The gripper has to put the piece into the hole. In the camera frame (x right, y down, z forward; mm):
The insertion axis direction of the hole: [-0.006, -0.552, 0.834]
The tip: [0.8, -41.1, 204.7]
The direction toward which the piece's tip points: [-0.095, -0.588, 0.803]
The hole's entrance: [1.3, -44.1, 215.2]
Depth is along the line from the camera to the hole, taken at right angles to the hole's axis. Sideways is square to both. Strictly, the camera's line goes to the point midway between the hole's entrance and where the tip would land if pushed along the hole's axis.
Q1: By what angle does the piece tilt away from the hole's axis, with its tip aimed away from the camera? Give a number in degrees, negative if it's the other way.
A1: -3
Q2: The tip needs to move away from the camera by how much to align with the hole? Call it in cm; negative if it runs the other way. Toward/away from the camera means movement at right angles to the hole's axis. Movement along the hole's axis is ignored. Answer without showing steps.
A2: 0.33
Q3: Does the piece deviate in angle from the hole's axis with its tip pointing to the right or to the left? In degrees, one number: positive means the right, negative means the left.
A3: -5
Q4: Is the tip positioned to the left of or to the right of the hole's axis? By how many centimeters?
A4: 0.05 cm left
